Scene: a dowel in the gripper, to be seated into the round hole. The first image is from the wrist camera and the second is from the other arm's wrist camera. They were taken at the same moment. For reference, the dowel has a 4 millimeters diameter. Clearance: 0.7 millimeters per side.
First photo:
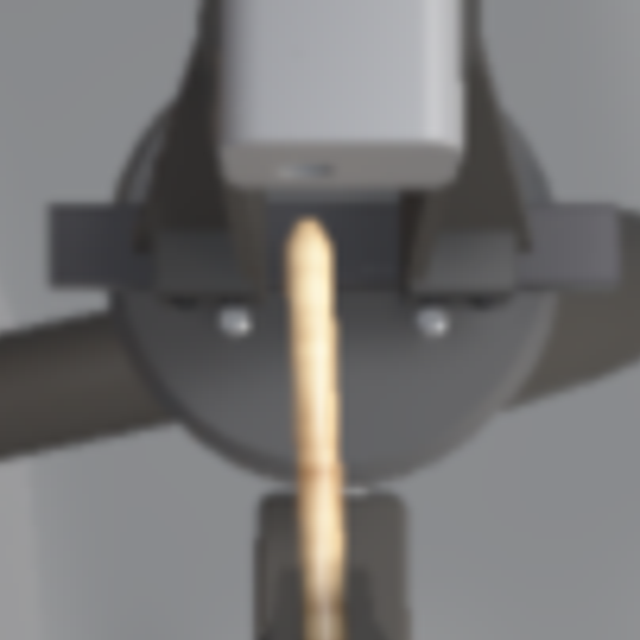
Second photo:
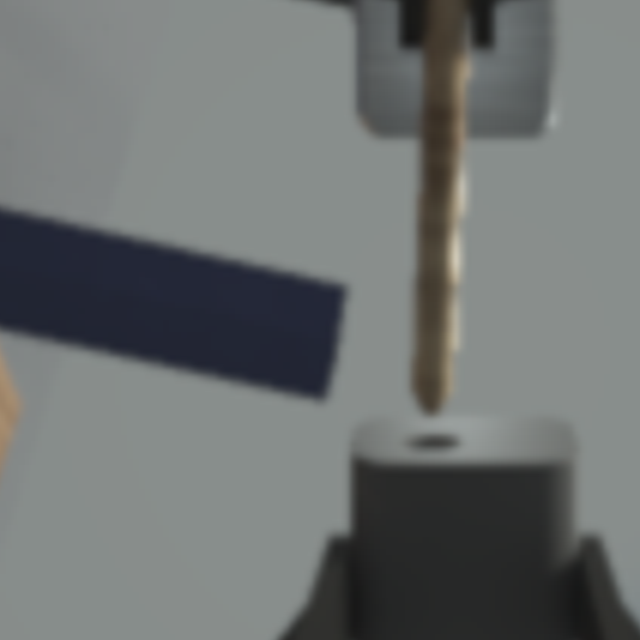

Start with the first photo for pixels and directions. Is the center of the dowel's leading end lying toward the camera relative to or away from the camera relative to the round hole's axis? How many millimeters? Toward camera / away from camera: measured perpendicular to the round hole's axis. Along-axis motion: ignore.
Can't tell exactly from this view: somewhere between 1 mm away and 11 mm away. I'd look again from closer, or from another side.
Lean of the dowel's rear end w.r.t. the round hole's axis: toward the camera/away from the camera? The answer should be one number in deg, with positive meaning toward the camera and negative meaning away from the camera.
-4
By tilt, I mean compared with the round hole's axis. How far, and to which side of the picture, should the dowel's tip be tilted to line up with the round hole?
3° to the right
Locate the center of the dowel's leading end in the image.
[306, 222]
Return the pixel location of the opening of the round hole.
[304, 171]
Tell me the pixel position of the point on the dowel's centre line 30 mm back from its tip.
[319, 520]
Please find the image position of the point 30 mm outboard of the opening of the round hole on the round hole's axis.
[304, 475]
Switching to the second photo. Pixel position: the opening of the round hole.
[430, 442]
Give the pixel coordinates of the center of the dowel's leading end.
[430, 413]
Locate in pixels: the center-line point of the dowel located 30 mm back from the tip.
[443, 102]
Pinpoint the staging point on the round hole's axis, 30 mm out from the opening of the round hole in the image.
[429, 142]
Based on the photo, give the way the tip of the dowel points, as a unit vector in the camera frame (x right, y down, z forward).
[-0.04, 0.96, 0.27]
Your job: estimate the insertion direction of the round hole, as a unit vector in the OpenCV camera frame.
[0.00, 0.98, 0.20]
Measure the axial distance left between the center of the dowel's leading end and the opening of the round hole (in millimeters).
4 mm
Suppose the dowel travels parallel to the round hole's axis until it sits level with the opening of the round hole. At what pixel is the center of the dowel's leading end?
[430, 454]
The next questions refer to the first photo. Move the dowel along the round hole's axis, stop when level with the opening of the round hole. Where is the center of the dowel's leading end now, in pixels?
[306, 182]
